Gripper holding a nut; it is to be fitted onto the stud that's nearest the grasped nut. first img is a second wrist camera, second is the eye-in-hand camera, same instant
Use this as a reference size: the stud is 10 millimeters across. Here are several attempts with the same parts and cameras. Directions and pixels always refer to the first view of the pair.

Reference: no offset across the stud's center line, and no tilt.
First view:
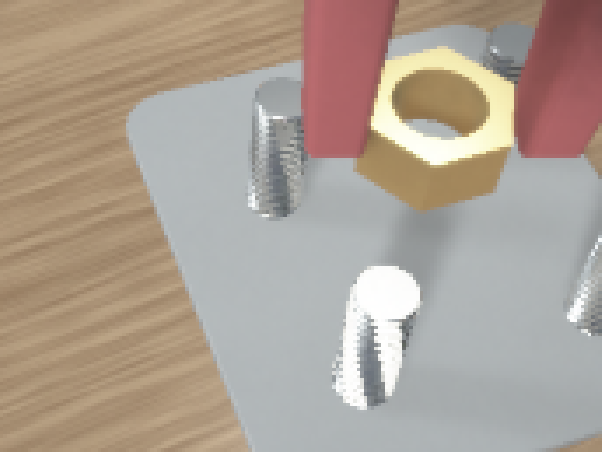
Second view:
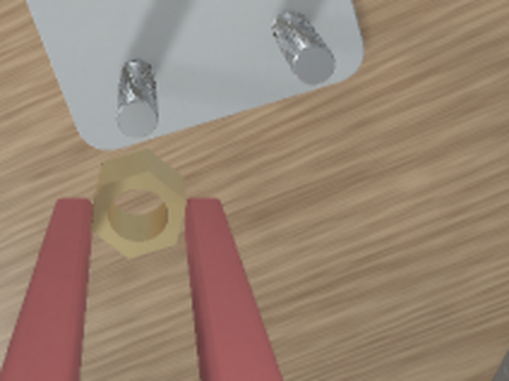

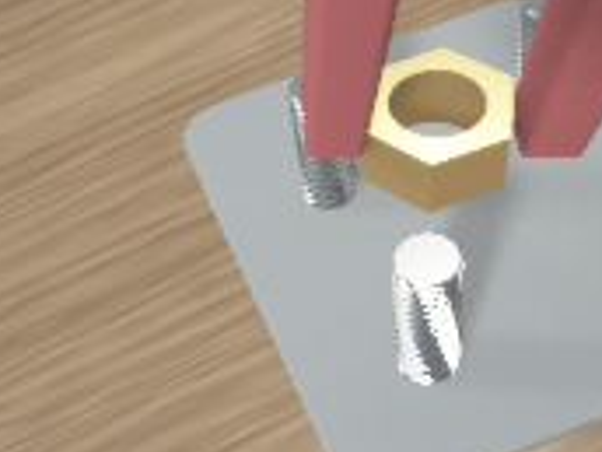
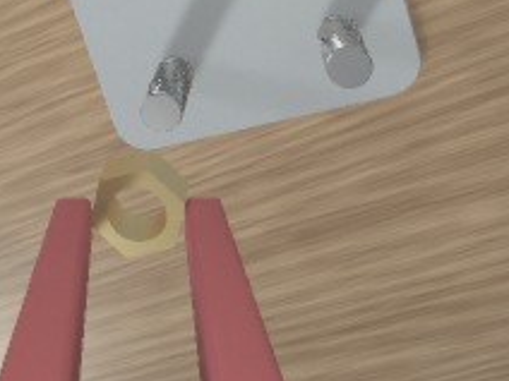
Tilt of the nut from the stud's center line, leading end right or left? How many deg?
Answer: 2.3° left
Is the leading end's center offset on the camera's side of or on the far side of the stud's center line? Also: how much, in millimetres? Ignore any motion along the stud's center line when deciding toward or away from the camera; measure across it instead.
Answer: 5 mm to the camera's side
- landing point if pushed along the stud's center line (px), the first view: [433, 286]
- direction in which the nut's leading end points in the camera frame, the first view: [0.14, 0.62, 0.77]
